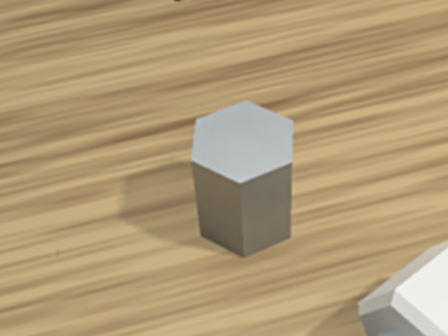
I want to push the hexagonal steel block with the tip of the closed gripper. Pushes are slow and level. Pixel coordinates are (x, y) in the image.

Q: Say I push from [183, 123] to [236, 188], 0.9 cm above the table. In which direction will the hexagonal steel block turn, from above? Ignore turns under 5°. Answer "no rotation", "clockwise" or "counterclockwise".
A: no rotation
